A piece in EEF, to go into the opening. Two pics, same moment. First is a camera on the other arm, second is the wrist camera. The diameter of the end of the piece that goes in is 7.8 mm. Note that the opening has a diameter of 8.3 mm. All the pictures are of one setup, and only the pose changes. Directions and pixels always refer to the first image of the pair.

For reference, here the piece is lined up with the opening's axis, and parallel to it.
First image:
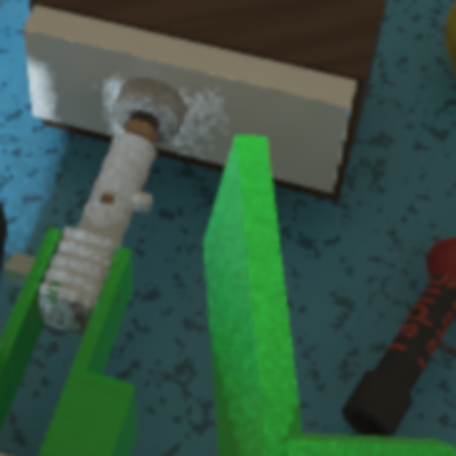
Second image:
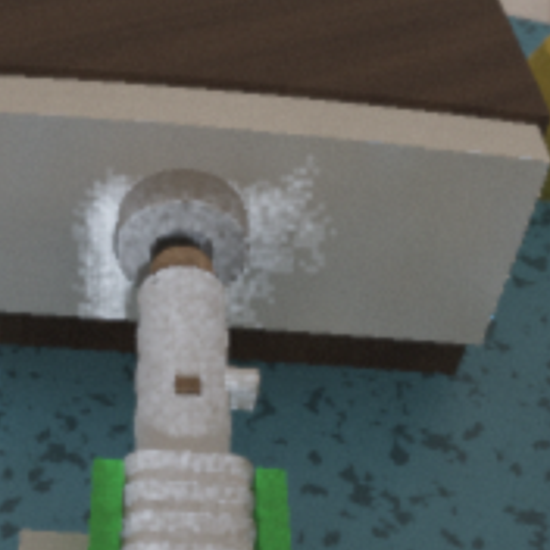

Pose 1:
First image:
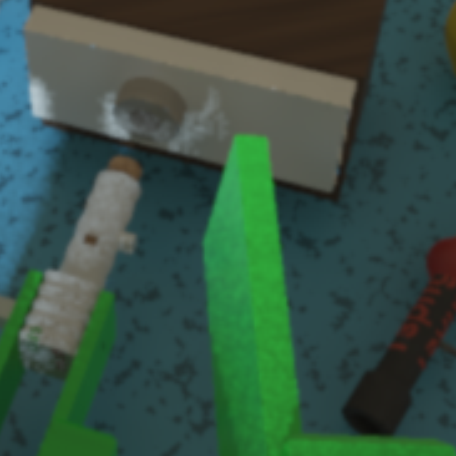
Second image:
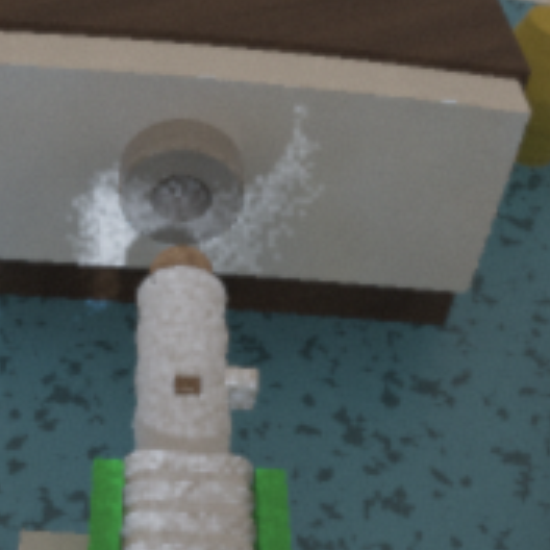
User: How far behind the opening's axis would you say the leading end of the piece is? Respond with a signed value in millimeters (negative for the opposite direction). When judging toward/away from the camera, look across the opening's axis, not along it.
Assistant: -0.2
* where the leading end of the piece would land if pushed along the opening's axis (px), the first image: (144, 120)

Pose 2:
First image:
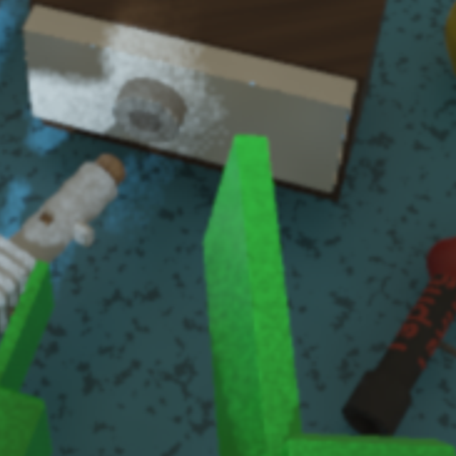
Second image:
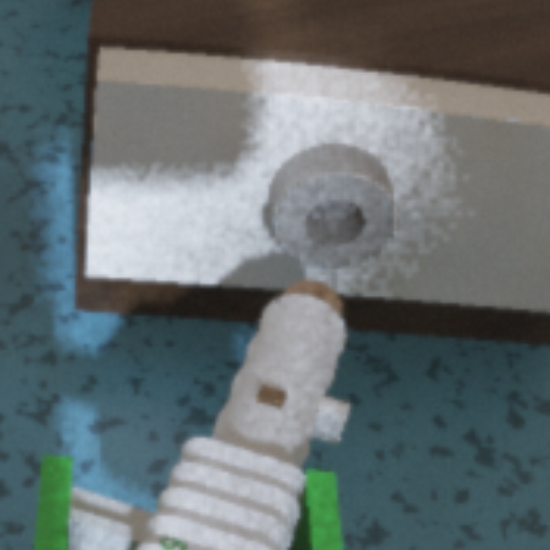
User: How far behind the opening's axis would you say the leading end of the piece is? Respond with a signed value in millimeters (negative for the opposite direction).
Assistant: 3.5
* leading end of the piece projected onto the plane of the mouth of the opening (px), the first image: (130, 124)

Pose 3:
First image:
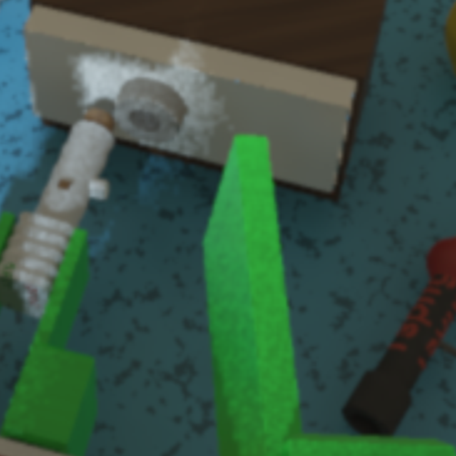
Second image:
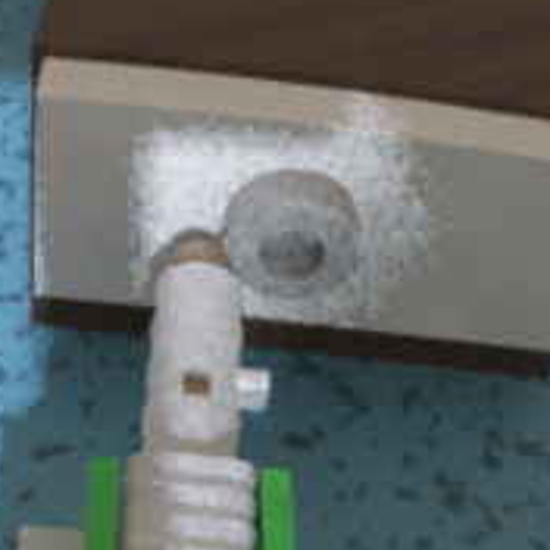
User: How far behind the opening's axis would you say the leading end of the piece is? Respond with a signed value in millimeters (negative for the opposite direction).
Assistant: 5.0
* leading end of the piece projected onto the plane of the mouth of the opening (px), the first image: (101, 115)

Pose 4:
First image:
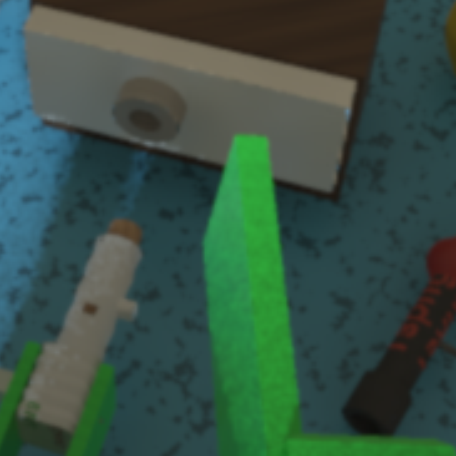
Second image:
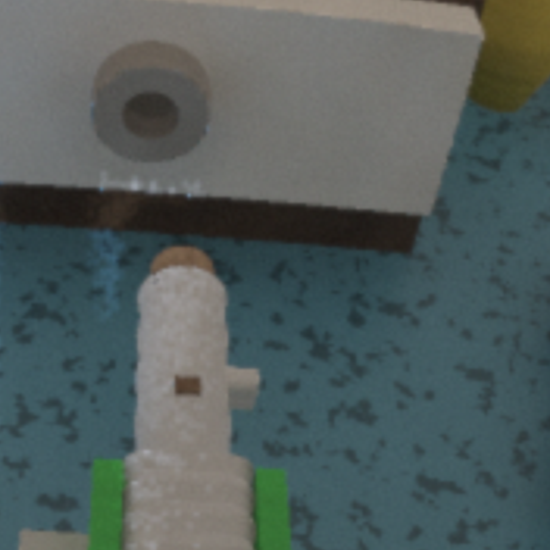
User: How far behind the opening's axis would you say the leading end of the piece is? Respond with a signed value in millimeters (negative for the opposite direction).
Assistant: 2.2
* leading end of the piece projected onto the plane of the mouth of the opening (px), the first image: (163, 134)

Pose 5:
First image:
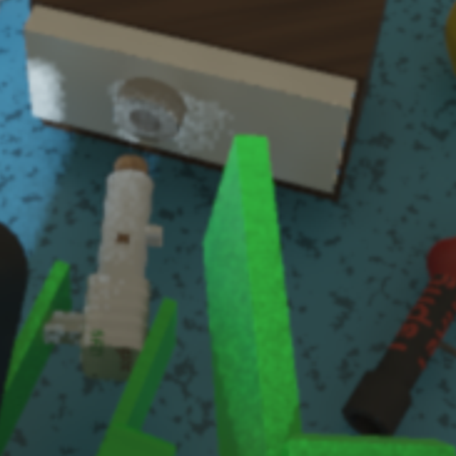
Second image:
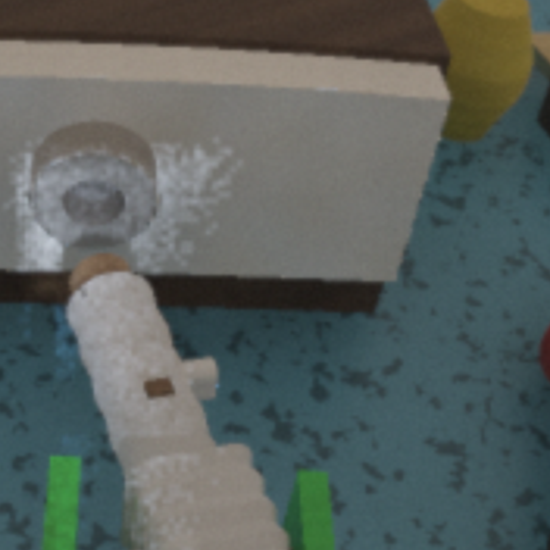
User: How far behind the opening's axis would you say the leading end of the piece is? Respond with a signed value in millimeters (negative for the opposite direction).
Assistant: 1.1
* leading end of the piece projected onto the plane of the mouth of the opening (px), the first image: (147, 125)
